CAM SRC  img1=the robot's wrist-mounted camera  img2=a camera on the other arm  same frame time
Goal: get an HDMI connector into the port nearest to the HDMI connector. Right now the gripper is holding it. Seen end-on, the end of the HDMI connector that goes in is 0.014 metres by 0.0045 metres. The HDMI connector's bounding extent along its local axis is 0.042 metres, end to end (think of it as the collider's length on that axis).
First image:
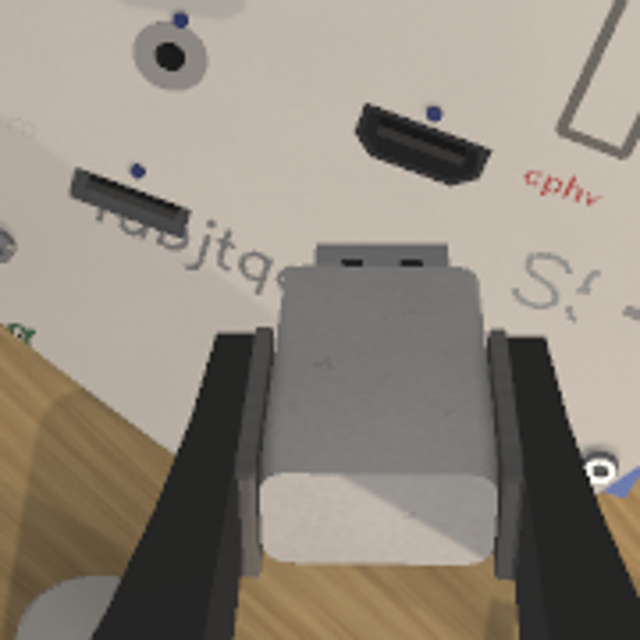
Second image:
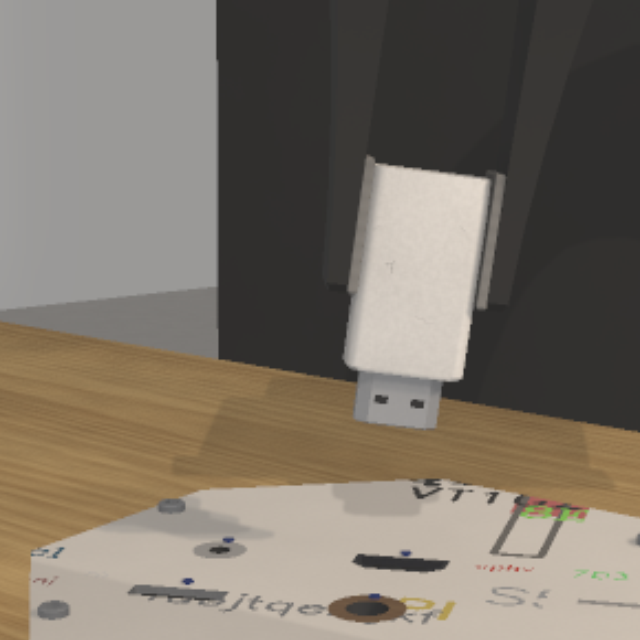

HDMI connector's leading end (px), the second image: (394, 424)
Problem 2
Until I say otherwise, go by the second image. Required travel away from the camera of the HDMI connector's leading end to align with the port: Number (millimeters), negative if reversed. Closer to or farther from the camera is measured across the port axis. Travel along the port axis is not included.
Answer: -0.3
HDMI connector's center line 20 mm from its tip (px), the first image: (380, 366)
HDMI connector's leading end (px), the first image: (381, 260)
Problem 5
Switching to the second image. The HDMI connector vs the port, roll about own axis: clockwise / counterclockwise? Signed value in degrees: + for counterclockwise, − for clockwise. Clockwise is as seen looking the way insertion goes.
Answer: 19
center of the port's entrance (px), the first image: (419, 148)
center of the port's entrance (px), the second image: (399, 563)
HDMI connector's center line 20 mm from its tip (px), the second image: (411, 306)
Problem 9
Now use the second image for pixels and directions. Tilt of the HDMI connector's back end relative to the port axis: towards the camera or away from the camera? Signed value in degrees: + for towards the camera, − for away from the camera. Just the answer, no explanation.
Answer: -5
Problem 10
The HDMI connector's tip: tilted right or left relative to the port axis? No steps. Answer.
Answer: left
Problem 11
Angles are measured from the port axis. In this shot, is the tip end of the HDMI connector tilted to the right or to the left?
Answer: It's tilted to the left.
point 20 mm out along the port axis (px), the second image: (399, 452)
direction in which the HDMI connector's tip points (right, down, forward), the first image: [0.03, -0.45, 0.89]
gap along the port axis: 24.8 mm
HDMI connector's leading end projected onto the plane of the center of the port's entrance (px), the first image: (412, 145)
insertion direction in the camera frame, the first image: [0.18, -0.52, 0.84]
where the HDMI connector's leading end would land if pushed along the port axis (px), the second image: (393, 563)
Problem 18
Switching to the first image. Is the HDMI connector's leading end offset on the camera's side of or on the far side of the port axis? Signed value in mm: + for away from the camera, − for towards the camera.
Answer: -0.2
